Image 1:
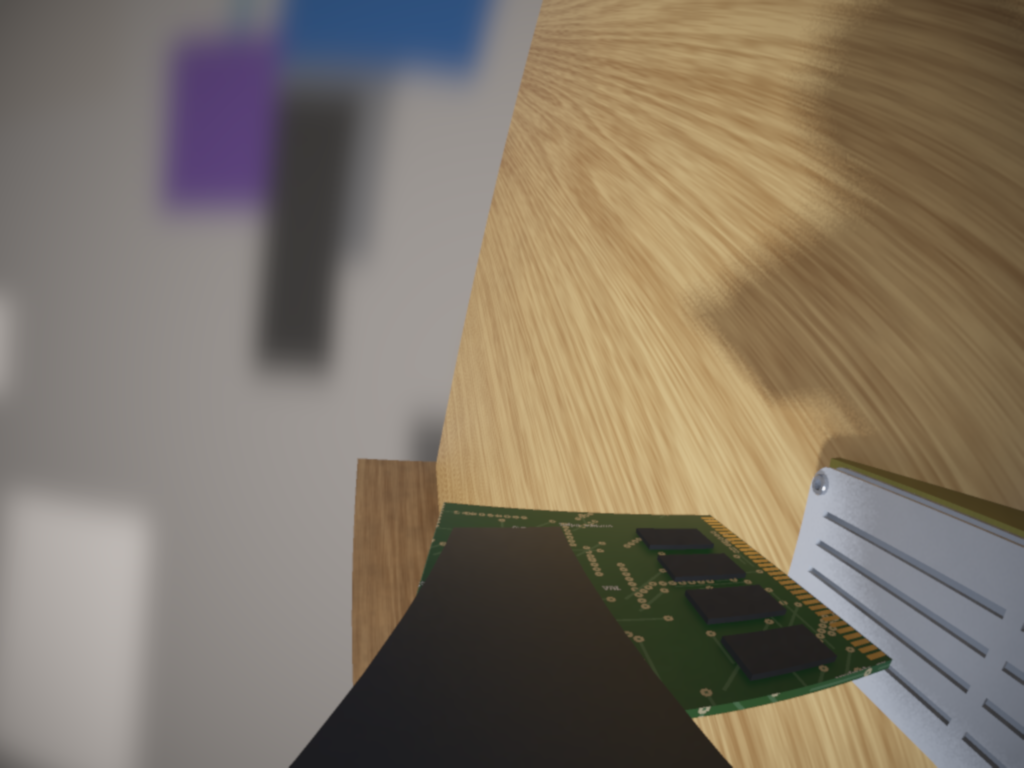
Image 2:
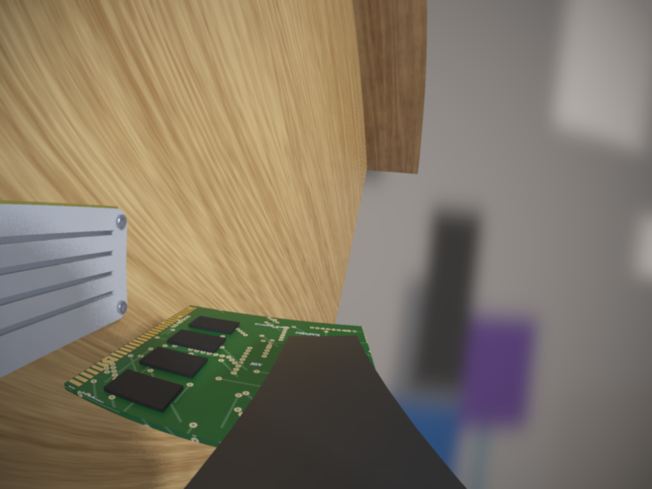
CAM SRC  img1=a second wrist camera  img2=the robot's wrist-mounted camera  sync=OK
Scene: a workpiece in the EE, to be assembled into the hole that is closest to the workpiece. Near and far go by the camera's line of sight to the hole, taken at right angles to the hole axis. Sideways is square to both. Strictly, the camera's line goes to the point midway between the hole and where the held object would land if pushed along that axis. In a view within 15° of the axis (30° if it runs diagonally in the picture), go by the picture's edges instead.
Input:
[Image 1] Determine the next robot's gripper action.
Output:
It's lined up and straight, so guide it straight in.
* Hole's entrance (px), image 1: (901, 556)
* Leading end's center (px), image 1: (780, 573)
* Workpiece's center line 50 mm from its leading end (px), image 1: (526, 579)
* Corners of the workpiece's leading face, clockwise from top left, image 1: (712, 516), (888, 654), (884, 663), (711, 522)
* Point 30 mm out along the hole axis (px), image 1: (815, 569)
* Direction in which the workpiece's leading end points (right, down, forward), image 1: [1.00, 0.09, 0.04]
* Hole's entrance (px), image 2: (61, 310)
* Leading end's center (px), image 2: (142, 336)
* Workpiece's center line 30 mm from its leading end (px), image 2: (235, 356)
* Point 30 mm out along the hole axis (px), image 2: (119, 329)
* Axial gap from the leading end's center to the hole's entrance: 39.6 mm
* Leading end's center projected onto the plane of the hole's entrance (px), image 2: (60, 311)
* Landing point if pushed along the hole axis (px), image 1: (902, 556)
